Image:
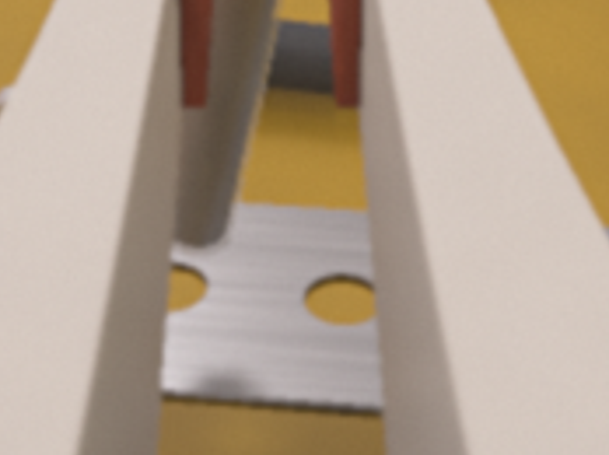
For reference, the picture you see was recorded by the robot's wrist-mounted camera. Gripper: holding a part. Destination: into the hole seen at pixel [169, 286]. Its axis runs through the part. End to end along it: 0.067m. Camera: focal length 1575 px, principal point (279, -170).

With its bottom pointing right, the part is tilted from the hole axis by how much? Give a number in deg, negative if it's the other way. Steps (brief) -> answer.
Bottom at (191, 235)
30 mm back along its center line: (238, 7)
If it were straight, that would be at (185, 8)
The difference has a component of 53.5 px right
At about 9.15 px/mm, that's 53.5 / 9.15 = 5.8 mm
Its rear end leans asin(5.8 / 30) = 11° that way, so its bottom points left
=> -11

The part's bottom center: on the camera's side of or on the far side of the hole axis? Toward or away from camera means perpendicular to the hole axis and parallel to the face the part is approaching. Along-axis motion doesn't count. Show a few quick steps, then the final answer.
Bottom at (191, 235), hole at (169, 286)
Gap along the axis ≈ 13.6 mm
Pushed straight in, it lands at (194, 328)
Its miss has a component of 43.2 px towards the camera
Scale that way ≈ 5.43 px/mm
Offset = 43.2 / 5.43 = 8.0 mm
=> Camera's side
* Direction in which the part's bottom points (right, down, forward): [-0.19, 0.92, 0.34]
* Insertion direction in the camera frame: [0.00, 0.92, 0.38]
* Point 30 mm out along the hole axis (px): (162, 77)
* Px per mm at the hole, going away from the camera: 5.2
